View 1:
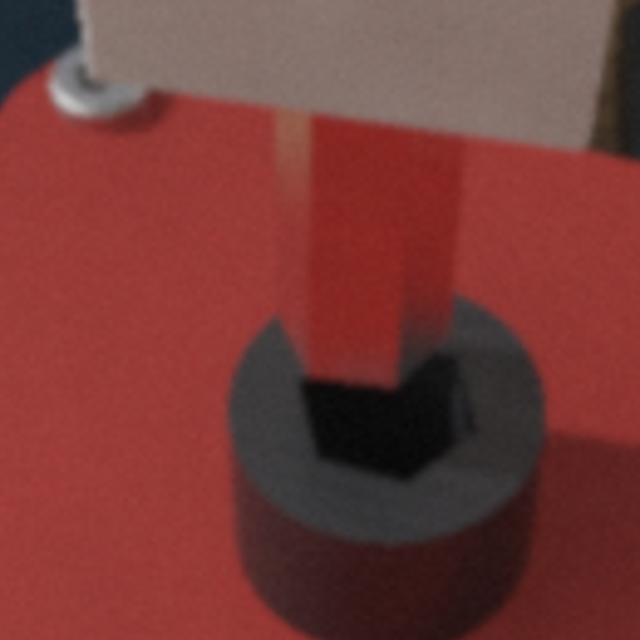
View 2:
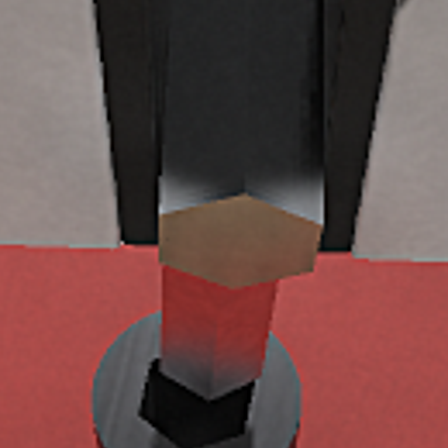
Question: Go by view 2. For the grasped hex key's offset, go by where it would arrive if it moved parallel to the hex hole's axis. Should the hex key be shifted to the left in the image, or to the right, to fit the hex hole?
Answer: It should be shifted to the left.
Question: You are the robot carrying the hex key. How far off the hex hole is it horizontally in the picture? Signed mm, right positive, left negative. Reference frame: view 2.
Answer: +1 mm
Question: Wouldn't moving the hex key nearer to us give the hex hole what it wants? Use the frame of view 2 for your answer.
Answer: Yes
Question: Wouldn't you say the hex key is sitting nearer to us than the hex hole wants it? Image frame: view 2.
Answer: No
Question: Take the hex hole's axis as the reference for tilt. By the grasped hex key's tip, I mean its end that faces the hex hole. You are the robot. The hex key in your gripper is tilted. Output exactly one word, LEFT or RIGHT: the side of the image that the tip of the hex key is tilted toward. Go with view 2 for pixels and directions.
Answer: LEFT
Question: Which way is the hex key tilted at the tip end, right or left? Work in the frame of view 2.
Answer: Left
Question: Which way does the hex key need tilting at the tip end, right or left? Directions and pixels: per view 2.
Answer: Right
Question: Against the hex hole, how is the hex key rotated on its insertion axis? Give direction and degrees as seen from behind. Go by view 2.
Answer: Anticlockwise 9.3°
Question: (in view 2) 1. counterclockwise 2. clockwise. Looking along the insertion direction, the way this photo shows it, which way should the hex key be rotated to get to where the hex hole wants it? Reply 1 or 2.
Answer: 2
